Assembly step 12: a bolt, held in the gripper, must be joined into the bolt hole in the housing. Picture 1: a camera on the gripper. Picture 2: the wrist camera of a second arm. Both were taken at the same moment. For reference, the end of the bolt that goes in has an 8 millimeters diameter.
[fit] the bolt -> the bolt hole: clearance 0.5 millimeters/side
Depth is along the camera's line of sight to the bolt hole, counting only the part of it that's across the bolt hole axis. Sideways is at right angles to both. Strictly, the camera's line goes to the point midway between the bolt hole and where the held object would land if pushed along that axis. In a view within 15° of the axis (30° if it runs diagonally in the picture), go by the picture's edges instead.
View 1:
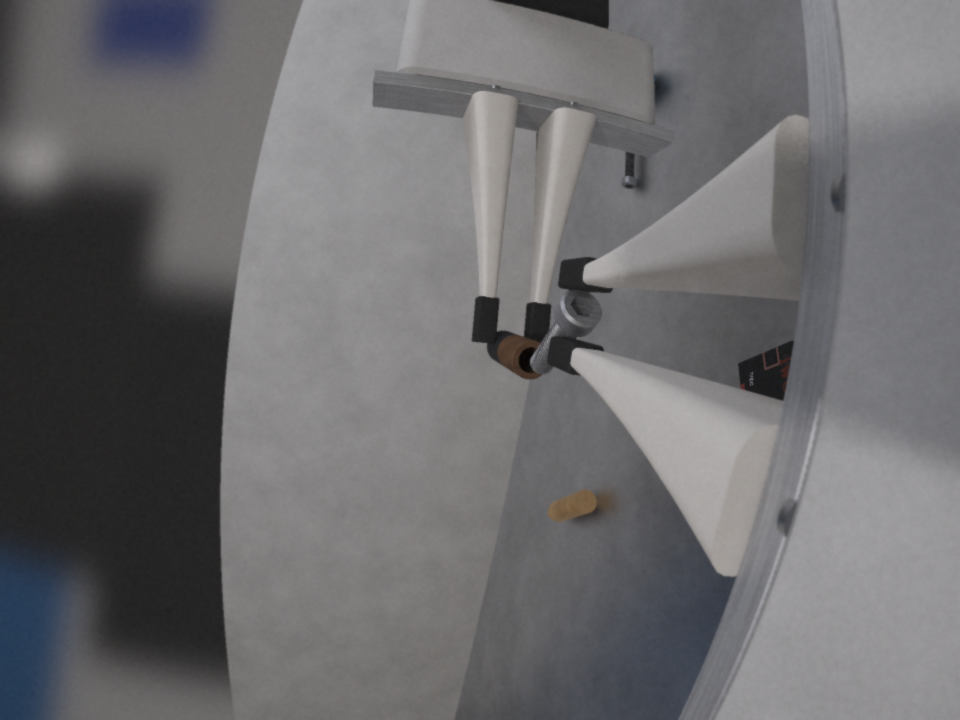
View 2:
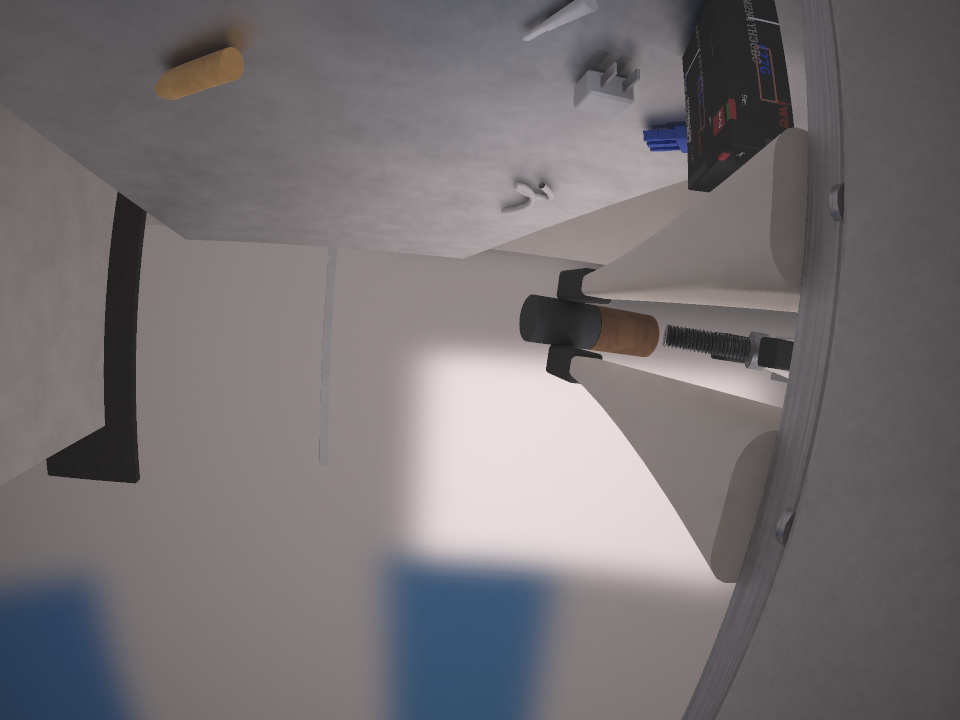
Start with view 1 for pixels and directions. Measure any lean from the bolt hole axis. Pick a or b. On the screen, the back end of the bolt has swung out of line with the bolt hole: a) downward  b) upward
b

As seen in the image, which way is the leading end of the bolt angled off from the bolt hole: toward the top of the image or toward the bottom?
bottom

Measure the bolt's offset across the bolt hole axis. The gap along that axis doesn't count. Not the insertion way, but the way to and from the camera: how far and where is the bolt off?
1.3 mm too far from the camera

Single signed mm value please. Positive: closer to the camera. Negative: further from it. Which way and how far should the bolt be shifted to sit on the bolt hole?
1.3
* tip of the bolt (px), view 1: (541, 364)
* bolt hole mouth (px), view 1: (531, 360)
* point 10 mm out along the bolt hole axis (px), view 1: (539, 364)
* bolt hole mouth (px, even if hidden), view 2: (647, 336)
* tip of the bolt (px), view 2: (664, 334)
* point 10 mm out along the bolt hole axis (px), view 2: (670, 340)
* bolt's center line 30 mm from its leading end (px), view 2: (750, 349)
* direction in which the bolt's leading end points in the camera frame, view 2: [-0.95, -0.16, 0.28]
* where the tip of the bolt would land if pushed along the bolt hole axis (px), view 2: (647, 332)
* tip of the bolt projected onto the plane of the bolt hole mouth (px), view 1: (534, 361)
